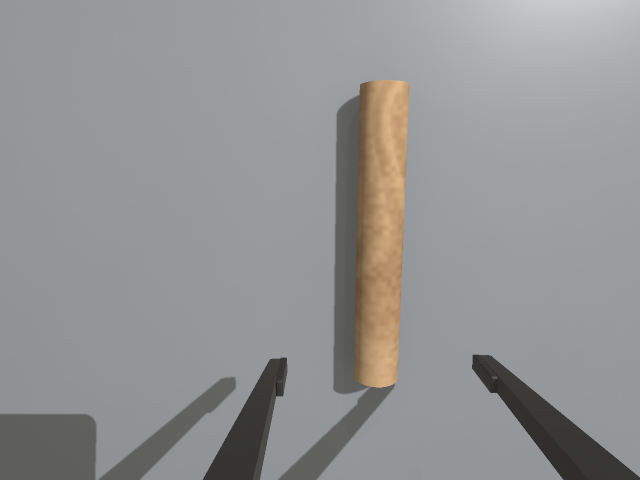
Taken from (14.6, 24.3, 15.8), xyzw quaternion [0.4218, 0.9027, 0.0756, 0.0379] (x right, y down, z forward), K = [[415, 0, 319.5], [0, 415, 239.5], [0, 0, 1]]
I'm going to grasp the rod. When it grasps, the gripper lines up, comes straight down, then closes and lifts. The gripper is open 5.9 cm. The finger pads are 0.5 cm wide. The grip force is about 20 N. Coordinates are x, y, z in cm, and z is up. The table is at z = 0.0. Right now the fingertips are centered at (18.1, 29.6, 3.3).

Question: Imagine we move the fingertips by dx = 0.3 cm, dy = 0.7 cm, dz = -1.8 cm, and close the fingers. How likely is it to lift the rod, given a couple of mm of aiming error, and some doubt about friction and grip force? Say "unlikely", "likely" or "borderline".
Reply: unlikely
